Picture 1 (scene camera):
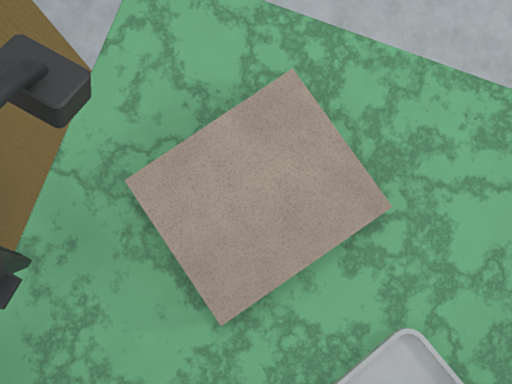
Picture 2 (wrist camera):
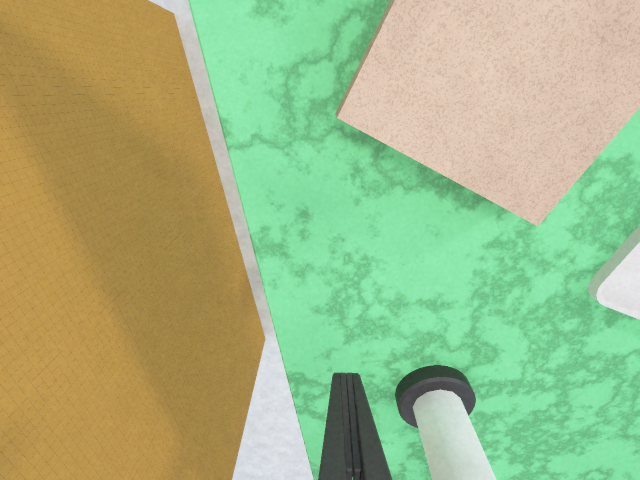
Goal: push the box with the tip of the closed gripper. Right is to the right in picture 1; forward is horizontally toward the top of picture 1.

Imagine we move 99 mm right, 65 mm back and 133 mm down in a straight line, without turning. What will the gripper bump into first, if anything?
Nothing
